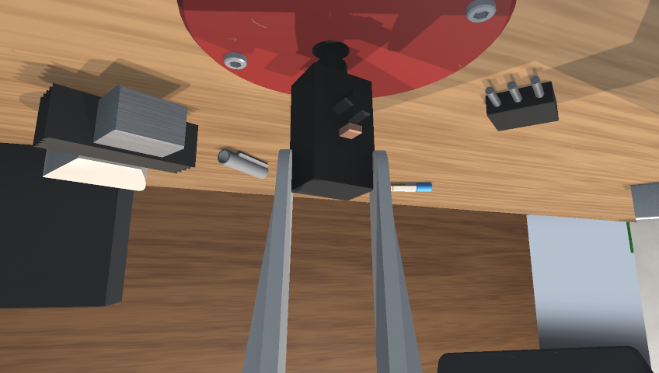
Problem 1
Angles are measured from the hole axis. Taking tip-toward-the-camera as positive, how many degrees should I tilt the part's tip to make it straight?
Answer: 4.7 degrees
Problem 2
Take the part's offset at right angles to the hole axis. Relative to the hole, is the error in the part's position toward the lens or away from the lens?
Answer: Away from the lens
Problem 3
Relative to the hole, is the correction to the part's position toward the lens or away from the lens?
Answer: Toward the lens
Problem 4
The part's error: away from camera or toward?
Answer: Away from the camera.
